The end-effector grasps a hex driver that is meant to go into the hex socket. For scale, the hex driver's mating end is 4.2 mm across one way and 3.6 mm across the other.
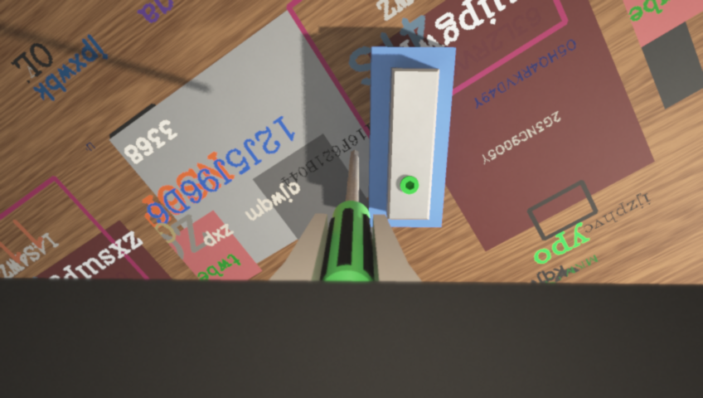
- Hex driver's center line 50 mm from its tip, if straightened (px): [352, 187]
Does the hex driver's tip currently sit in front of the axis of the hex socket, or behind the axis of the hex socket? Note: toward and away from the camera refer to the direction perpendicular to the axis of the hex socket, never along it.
In front
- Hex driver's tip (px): [354, 153]
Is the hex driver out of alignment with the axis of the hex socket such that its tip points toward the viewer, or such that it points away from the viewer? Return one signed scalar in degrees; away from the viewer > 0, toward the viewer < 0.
0
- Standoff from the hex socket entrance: 18.1 mm
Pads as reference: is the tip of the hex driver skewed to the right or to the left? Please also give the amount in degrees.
0°
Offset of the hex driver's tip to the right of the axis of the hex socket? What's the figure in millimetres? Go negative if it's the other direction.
-23.7
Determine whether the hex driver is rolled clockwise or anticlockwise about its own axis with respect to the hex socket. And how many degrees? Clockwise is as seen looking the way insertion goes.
Hard to tell from this view: probably between 14° clockwise and 17° anticlockwise. A closer look or another angle would help.
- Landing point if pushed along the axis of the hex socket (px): [355, 145]
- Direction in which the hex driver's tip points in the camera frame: [0.01, -0.35, 0.94]
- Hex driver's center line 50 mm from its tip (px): [352, 187]
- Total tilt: 0°
